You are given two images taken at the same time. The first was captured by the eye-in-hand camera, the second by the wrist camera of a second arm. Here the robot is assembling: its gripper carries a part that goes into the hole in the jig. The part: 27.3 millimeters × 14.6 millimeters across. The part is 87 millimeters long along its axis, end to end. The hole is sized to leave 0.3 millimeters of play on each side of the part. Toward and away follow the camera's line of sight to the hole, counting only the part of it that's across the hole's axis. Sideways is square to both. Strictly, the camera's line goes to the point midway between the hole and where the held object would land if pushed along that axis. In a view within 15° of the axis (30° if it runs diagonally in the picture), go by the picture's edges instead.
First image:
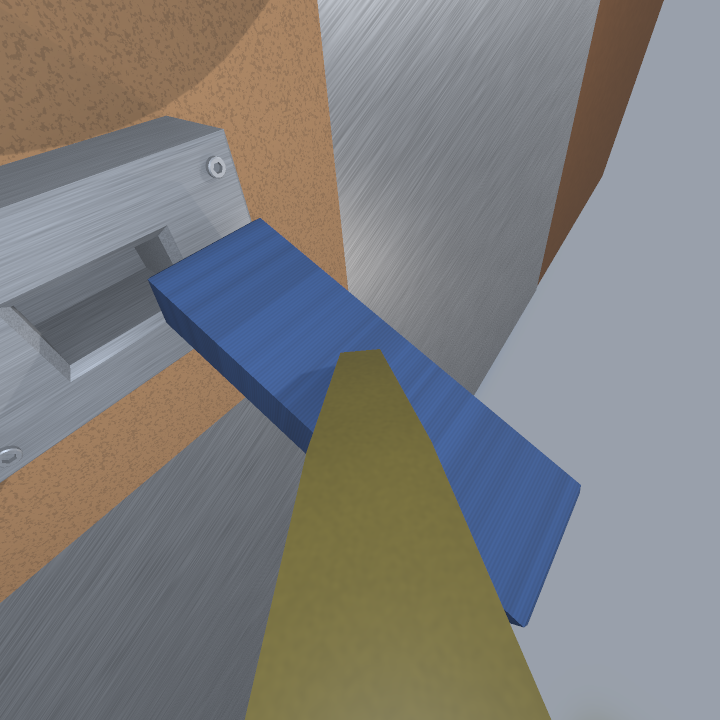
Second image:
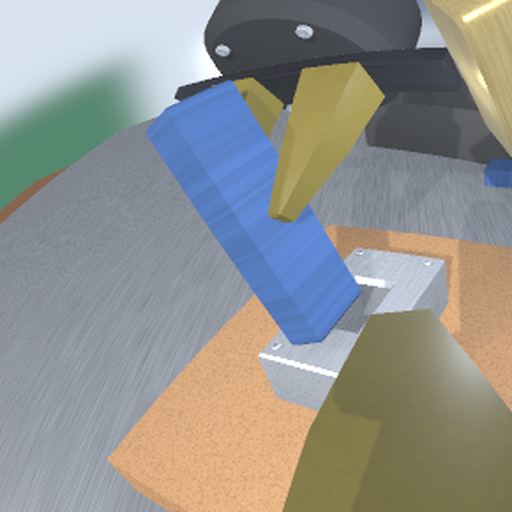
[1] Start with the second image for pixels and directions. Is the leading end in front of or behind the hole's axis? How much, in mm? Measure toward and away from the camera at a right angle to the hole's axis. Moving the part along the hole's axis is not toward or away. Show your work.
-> The second image: leading end at (328, 319), hole at (356, 302)
The first image: leading end at (210, 267), hole at (119, 303)
Let g be the gap along the axis, d the offset away from the second image's camera, and s the offset to the right in the second image
s ≈ -11.1 mm
In the second image it looks -3.8 mm out along the axis: 0.81 g + 0.58 d + 0.02 s = -3.8
In the first image it looks -17.8 mm across the axis (down is positive): 0.92 d + 0.4 s = -17.8
Solving: g = 6.0 mm, d = -14.5 mm
=> In front, 14.5 mm

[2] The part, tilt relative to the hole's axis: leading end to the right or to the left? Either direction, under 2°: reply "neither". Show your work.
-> Leading end at (328, 319)
50 mm back along its center line: (248, 197)
If it were straight, that would be at (293, 187)
The difference has a component of 49.3 px to the left
At about 3.34 px/mm, that's 49.3 / 3.34 = 14.8 mm
Its rear end leans asin(14.8 / 50) = 17° that way, so its leading end points to the right
=> Right

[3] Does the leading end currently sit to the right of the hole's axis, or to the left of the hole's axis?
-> Left

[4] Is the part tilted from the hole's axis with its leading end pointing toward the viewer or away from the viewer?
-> Toward

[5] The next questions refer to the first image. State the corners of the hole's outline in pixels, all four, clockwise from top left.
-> (14, 311), (163, 238), (193, 297), (74, 369)

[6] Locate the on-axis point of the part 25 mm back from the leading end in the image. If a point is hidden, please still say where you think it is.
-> (292, 339)

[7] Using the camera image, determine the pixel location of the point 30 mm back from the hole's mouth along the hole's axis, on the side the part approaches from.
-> (204, 368)

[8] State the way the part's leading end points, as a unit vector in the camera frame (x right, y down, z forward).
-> [-0.75, -0.65, 0.14]

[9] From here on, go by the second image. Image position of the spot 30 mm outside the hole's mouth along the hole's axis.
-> (340, 233)

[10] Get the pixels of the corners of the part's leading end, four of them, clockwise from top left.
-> (334, 300), (359, 295), (322, 341), (297, 345)

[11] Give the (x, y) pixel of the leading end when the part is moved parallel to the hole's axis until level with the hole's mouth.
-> (332, 332)

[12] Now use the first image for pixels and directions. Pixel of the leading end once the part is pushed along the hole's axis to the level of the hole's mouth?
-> (194, 258)

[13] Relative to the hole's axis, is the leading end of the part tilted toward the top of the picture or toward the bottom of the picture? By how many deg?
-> Up, 9°
